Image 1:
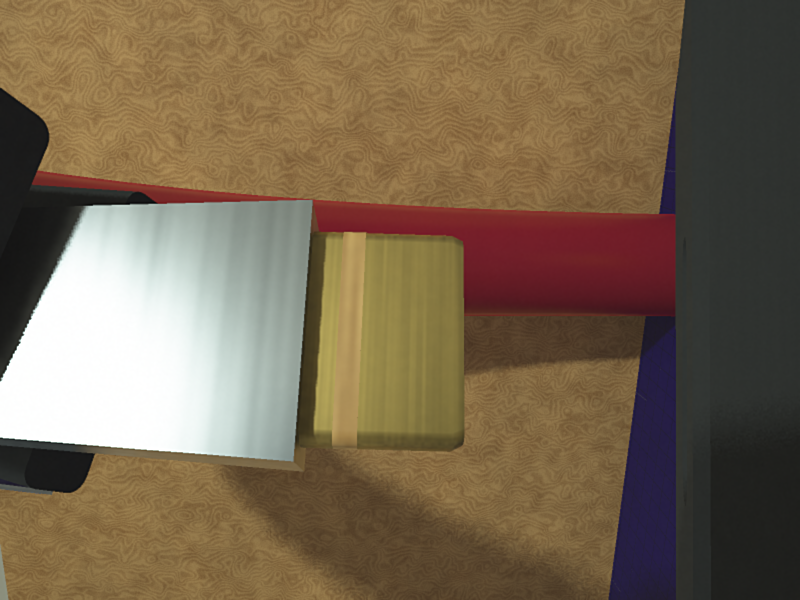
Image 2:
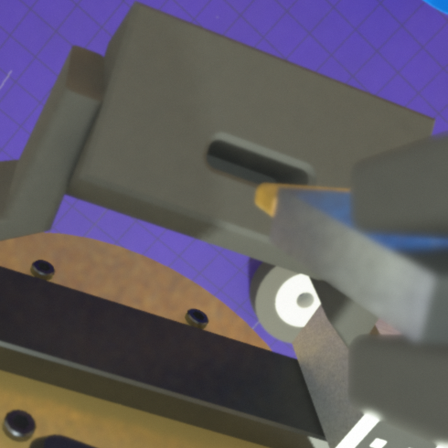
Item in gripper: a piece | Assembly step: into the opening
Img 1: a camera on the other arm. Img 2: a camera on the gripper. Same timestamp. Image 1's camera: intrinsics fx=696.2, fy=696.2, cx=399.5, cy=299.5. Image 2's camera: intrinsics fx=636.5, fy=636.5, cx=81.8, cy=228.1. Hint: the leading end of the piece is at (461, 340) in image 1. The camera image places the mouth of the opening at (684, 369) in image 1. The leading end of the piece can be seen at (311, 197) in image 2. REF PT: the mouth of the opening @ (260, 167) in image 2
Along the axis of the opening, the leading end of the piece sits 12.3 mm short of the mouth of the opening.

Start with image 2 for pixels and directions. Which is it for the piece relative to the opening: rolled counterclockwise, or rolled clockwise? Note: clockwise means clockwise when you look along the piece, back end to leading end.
counterclockwise

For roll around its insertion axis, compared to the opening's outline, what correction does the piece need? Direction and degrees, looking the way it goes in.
Clockwise 15°

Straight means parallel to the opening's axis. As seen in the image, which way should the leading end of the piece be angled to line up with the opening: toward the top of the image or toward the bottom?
bottom

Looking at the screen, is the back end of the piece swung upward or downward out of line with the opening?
downward

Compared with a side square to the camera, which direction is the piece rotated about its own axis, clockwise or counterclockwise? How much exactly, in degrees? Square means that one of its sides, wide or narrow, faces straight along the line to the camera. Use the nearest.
24° counterclockwise

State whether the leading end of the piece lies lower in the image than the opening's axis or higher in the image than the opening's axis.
lower

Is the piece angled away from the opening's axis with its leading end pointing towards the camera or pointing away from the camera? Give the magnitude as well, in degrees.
11° away

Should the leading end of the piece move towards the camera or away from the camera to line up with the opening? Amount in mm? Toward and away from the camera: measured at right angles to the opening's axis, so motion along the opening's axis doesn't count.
1.6 mm away

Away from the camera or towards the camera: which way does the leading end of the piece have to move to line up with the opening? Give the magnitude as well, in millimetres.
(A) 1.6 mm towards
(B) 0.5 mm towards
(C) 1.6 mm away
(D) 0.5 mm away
C
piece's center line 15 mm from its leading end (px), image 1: (205, 332)
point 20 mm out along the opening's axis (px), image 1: (371, 359)
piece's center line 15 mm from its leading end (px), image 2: (384, 238)
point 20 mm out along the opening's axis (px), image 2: (355, 135)
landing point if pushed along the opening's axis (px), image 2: (259, 208)
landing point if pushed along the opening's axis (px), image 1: (688, 345)

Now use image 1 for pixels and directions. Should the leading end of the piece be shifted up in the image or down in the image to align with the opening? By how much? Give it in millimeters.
1.3 mm down

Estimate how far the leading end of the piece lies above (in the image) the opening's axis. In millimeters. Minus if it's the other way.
1.3

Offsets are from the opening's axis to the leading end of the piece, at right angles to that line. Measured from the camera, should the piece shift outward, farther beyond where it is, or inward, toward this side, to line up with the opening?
Outward

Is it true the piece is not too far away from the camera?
Yes
